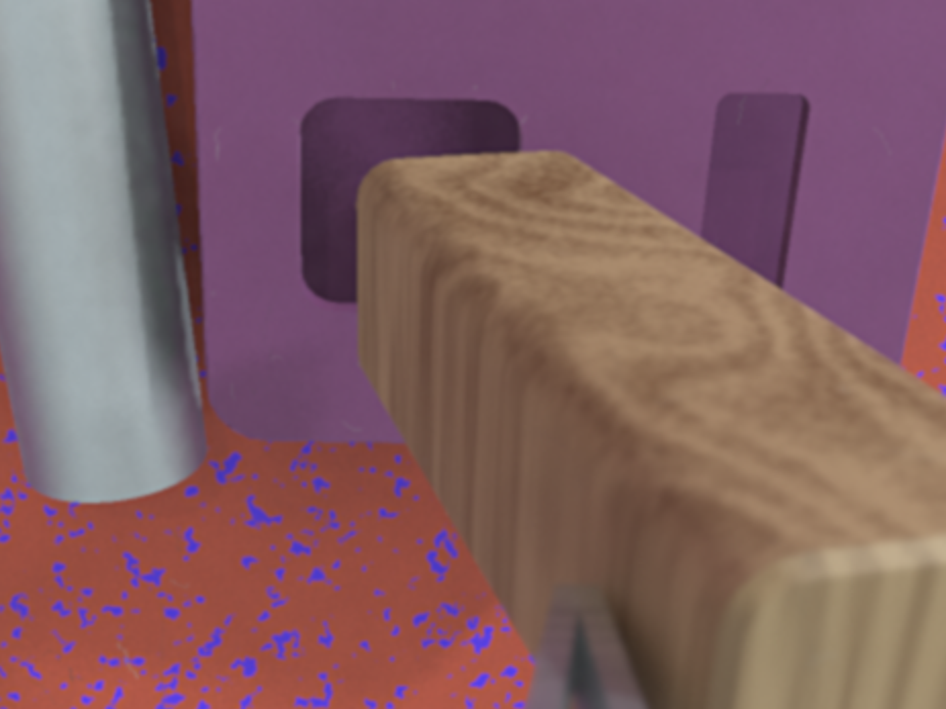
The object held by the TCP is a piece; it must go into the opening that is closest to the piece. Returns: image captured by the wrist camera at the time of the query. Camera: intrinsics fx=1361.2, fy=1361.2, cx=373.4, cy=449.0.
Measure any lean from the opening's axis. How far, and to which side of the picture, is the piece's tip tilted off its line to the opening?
13° to the left
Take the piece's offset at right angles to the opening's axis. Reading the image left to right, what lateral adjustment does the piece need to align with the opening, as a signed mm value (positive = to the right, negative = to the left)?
-6.5 mm
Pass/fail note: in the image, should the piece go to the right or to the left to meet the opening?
To the left
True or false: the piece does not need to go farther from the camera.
True
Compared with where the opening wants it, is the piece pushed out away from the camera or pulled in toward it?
Pushed out
